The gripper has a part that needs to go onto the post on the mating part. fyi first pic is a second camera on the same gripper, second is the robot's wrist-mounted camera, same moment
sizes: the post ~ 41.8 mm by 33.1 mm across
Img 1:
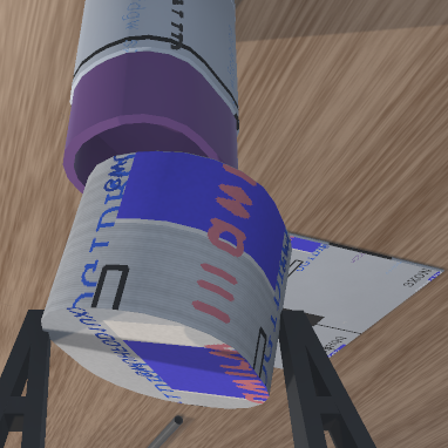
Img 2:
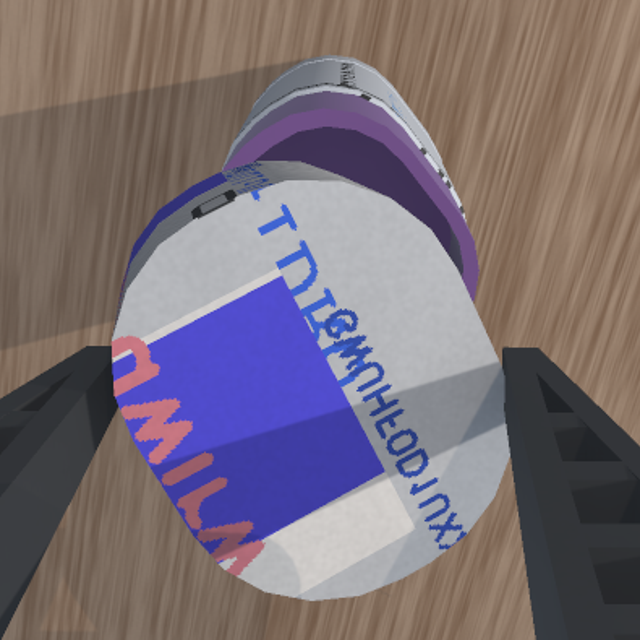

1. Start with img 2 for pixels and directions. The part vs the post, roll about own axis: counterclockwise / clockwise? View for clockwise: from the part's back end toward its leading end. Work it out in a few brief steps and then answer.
Across its leading end, its midline runs from x=162, y=401 to x=411, y=271
Matched to the post, that would run from x=182, y=426 to x=394, y=244
So it's rolled about 13° clockwise
So: Clockwise
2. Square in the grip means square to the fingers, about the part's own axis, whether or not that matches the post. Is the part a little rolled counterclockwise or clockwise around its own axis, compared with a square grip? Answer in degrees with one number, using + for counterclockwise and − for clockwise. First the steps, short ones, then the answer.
Across its leading end, its midline runs from x=162, y=401 to x=411, y=271
Square in the fingers, that would run from x=143, y=343 to x=423, y=327
So it's rolled about 25° counterclockwise
So: 25
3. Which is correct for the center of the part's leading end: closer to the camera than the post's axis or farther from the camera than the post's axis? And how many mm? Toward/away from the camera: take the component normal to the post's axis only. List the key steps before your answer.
Img 2: leading end at x=289, y=335, post at x=346, y=251
Img 1: leading end at x=190, y=219, post at x=152, y=180
Let g be the gap along the axis, d the offset away from img 2's camera, and s the offset to the right in img 2
s ≈ -7.3 mm
In img 2 it looks 11.3 mm out along the axis: 0.28 g + 0.96 d + 0.09 s = 11.3
In img 1 it looks 7.5 mm out along the axis: 0.78 g - 0.63 d - 0.07 s = 7.5
Solving: g = 15.4 mm, d = 8.0 mm
So: 8.0 mm farther
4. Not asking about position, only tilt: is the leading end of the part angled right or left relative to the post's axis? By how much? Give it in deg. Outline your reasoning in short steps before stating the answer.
Leading end at x=289, y=335
30 mm back along its center line: x=324, y=400
If it were straight, that would be at x=274, y=436
The difference has a component of 47.4 px right
At about 9.44 px/mm, that's 47.4 / 9.44 = 5.0 mm
Its back end leans asin(5.0 / 30) = 10° that way, so its leading end points left
So: 10 degrees left
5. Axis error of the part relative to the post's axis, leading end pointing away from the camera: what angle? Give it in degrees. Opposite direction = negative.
8
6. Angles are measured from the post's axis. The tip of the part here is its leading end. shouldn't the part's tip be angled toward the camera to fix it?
yes
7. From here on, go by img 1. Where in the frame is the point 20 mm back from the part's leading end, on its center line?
x=168, y=309
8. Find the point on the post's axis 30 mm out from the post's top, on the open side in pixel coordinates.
x=145, y=297
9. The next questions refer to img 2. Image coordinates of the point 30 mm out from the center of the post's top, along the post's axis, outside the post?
x=347, y=321
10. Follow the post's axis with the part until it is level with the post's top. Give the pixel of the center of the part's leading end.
x=294, y=298
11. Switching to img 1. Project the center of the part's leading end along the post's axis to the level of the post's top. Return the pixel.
x=191, y=161
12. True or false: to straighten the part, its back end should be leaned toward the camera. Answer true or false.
true
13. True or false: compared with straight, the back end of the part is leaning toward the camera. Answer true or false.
false
